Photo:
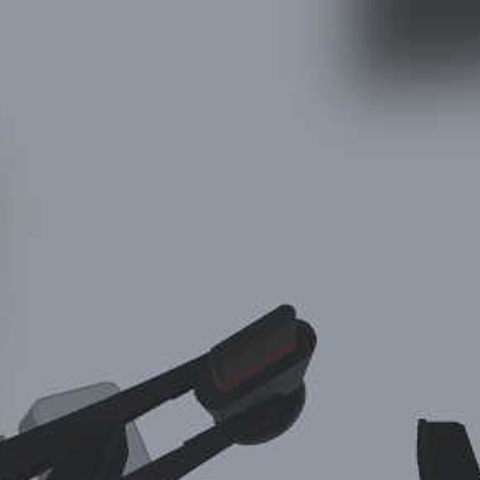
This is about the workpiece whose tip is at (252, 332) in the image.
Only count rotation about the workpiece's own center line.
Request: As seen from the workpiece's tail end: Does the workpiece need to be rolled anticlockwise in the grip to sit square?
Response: yes
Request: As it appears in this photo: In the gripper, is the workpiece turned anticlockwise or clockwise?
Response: anticlockwise
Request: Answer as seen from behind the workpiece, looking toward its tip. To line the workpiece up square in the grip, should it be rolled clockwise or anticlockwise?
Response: anticlockwise
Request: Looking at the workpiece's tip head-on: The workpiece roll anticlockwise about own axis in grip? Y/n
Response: yes
